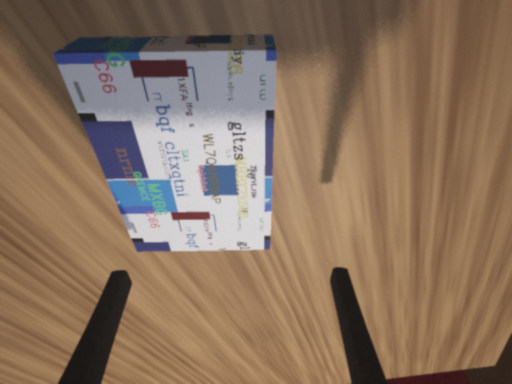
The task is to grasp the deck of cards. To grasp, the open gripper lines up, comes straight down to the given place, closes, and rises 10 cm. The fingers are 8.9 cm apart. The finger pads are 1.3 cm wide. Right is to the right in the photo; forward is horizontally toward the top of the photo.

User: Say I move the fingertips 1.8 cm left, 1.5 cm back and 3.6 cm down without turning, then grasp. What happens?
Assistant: A finger catches its edge, and pushes it aside.
